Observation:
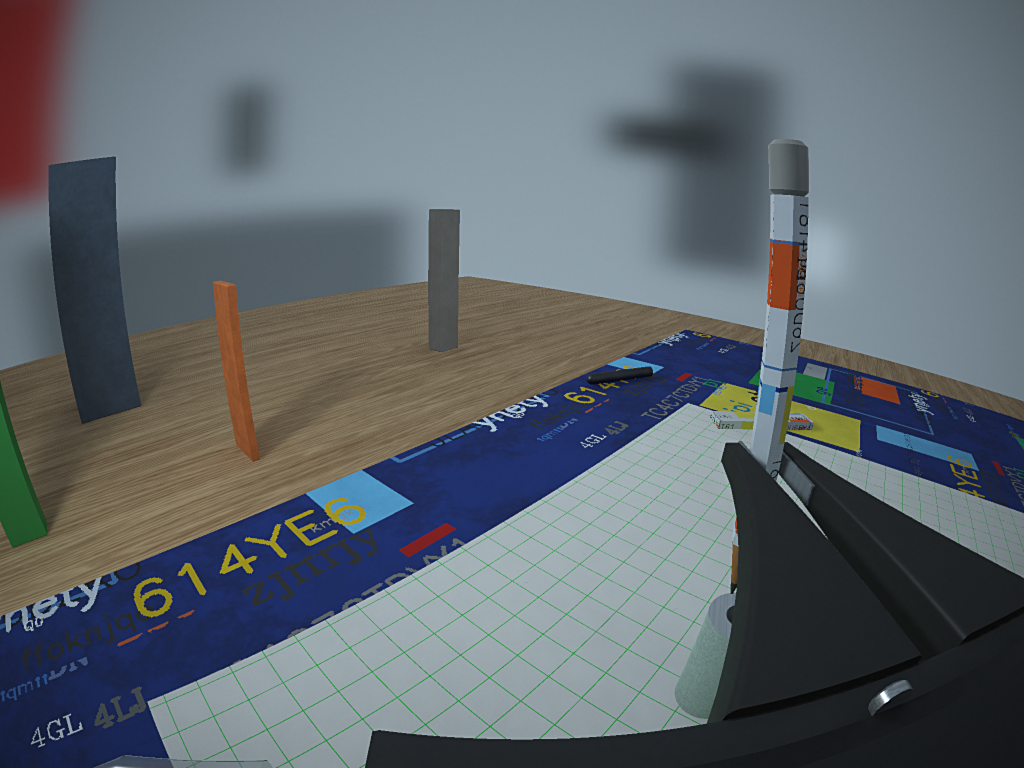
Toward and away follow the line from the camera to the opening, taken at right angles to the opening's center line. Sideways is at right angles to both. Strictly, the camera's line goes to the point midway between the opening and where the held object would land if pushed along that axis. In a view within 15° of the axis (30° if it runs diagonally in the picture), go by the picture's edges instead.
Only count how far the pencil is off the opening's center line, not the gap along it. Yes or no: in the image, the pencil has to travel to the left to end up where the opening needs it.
No

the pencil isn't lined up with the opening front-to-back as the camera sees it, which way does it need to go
back, away from the camera

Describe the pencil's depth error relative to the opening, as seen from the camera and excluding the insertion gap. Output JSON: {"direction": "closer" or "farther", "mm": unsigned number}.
{"direction": "closer", "mm": 5.8}

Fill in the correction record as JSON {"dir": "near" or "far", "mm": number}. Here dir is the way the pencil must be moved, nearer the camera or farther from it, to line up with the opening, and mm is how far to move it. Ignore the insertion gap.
{"dir": "far", "mm": 5.8}

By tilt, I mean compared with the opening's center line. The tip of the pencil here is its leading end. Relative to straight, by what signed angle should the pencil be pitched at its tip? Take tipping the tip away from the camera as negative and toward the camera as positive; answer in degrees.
+3.2°

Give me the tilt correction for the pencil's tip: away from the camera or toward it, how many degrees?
Toward the camera, 3.2°

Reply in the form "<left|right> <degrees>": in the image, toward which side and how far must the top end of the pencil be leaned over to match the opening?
right 4.0
